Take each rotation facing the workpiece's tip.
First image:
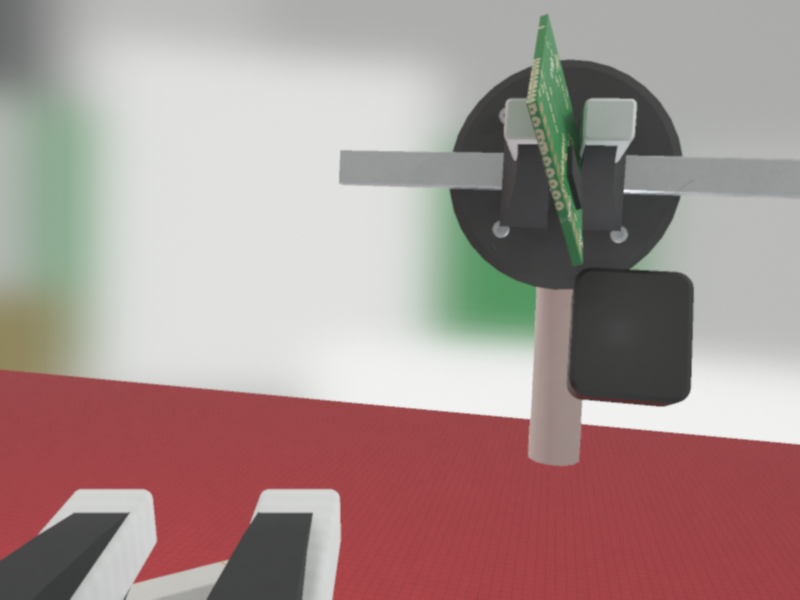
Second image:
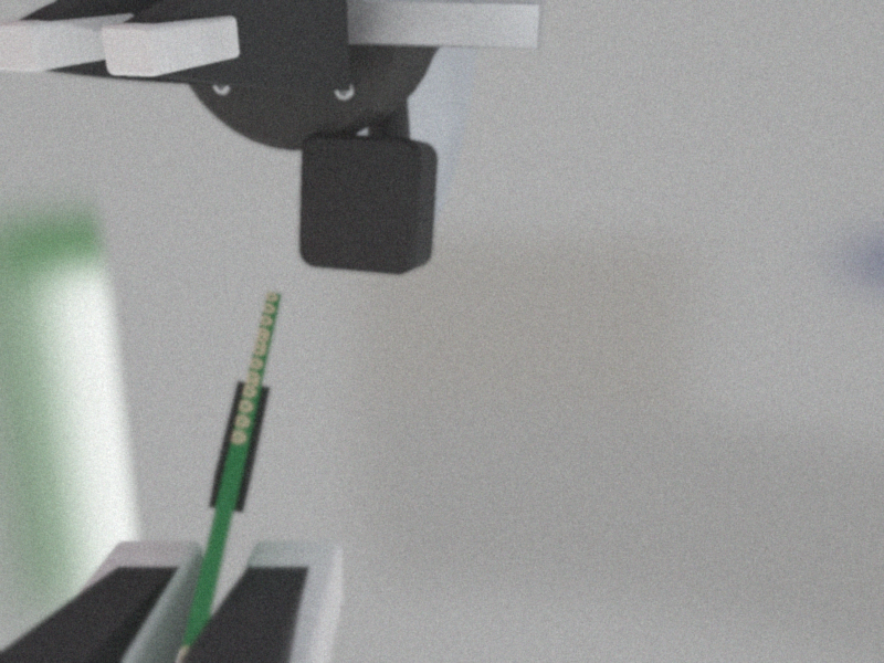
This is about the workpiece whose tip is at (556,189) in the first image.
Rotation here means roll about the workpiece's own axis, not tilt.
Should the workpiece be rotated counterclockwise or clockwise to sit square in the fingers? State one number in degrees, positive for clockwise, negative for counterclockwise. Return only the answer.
+17
